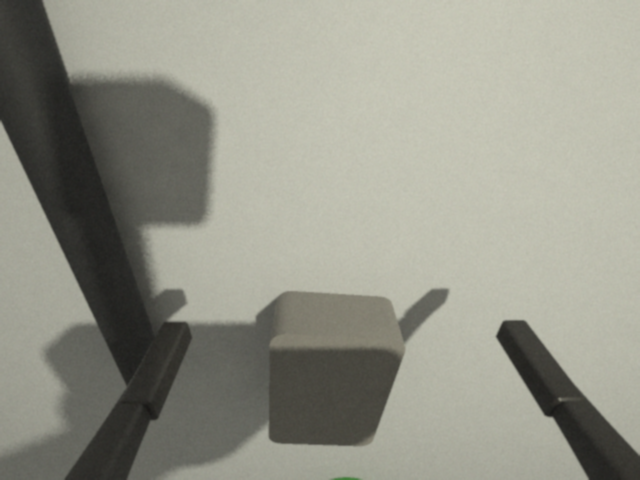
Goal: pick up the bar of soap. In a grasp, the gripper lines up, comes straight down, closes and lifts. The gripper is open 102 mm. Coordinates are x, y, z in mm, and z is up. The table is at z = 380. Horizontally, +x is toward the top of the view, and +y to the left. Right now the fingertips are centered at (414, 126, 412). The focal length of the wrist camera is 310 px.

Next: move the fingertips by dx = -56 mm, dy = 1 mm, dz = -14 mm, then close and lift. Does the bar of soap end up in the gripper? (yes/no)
yes

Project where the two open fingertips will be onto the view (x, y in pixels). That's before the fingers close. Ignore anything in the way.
(225, 390) and (443, 388)

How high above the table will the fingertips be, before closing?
18 mm

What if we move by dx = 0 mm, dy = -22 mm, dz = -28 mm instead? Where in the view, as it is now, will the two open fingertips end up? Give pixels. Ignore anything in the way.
(267, 276) and (516, 276)

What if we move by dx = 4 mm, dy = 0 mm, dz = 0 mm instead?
(188, 322) and (501, 320)

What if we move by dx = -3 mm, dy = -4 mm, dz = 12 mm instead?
(194, 367) and (527, 365)
